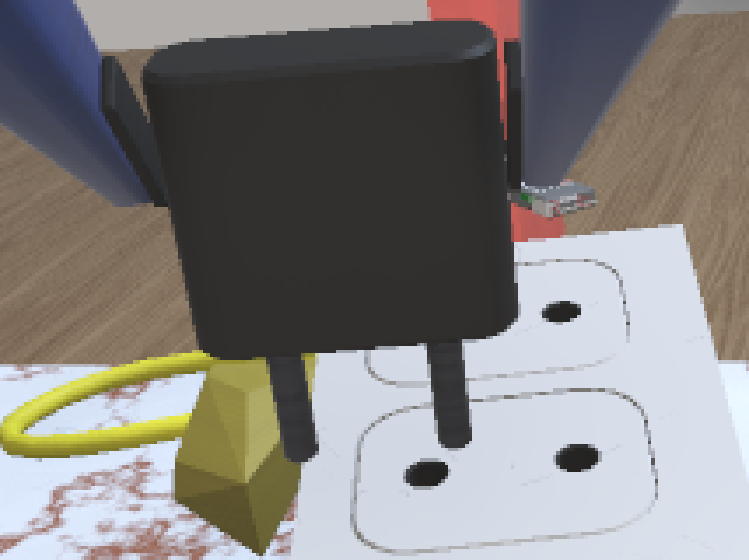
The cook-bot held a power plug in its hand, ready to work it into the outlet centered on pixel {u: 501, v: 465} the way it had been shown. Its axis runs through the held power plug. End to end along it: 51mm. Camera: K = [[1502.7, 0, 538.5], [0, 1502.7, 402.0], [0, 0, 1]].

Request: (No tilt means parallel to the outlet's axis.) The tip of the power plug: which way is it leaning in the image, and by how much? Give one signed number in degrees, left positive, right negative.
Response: 2°
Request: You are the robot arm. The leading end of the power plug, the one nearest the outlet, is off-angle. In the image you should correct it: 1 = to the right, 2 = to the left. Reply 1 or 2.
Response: 1
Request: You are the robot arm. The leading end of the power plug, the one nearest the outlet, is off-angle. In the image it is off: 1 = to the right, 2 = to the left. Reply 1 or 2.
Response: 2
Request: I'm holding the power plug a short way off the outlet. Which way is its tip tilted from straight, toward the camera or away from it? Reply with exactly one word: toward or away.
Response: toward
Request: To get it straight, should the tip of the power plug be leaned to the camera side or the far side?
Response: Lean it 4° to the far side.
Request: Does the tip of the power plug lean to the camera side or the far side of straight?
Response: It leans to the camera side, by 4°.
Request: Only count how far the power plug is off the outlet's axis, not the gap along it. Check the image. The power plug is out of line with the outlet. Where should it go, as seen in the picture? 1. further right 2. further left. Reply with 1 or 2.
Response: 1
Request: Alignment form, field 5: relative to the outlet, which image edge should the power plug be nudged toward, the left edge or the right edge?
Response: Right edge
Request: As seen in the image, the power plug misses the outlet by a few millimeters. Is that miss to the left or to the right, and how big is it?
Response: To the left, 15 mm
